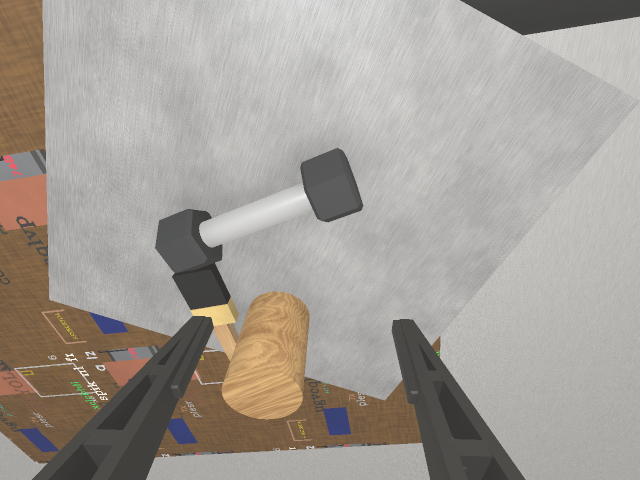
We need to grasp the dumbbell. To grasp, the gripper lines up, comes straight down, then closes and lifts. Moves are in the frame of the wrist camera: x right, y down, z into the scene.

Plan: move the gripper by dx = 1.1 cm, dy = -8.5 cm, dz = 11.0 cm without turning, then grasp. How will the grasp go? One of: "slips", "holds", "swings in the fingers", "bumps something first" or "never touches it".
never touches it
